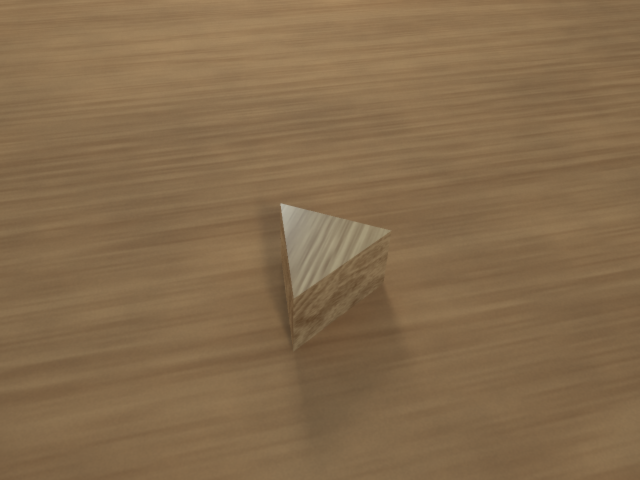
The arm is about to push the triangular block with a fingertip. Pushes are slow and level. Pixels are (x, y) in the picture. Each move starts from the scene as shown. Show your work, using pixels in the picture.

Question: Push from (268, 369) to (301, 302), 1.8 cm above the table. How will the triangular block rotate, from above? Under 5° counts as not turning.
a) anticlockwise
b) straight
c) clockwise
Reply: Center of mass: (320, 269)
The line of the push goes through the center of mass.
That leaves almost no lever to turn it.
Answer: b

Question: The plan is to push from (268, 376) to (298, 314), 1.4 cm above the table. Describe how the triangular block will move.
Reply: Center of mass: (320, 269)
The line of the push goes through the center of mass.
That leaves almost no lever to turn it.
Answer: It slides along with almost no turn.
